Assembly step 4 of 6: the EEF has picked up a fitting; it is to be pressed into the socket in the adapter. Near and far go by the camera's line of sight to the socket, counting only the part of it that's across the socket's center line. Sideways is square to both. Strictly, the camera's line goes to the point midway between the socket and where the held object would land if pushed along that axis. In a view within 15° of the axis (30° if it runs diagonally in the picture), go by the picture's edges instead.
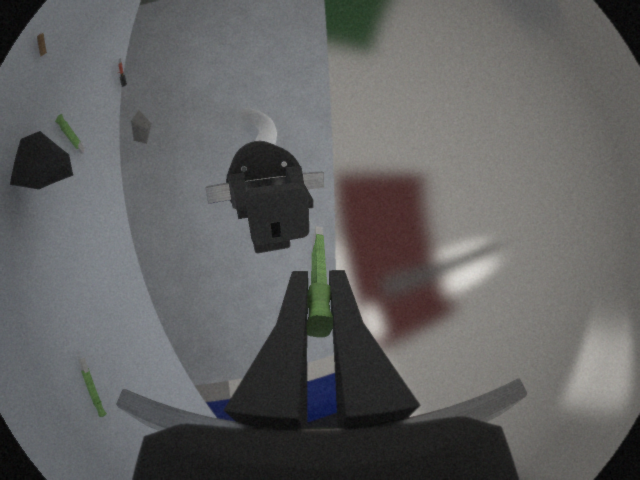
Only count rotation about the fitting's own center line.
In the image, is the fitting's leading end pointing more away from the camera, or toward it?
Away

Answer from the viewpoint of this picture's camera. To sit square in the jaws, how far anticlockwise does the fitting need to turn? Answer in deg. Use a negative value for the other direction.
15
